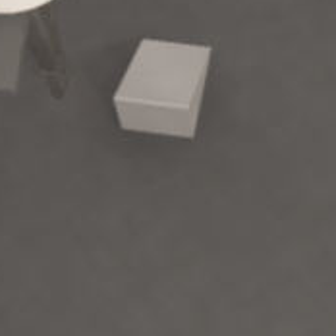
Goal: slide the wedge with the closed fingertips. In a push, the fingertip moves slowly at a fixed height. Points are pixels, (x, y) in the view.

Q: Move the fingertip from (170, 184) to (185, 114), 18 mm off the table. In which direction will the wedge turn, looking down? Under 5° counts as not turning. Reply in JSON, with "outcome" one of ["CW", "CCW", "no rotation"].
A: {"outcome": "CCW"}
